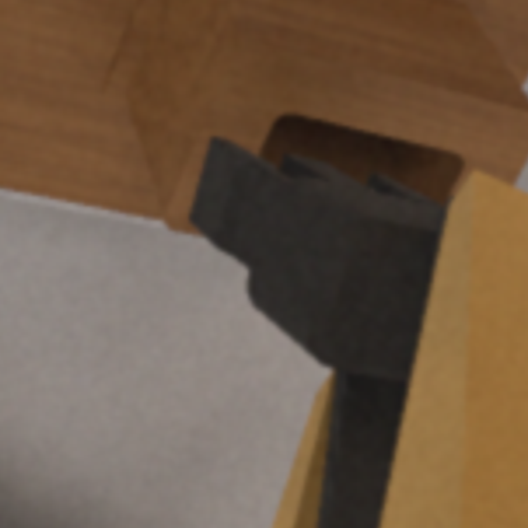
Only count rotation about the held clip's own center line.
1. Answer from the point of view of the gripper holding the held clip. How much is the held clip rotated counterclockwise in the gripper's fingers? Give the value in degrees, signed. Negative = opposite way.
-3
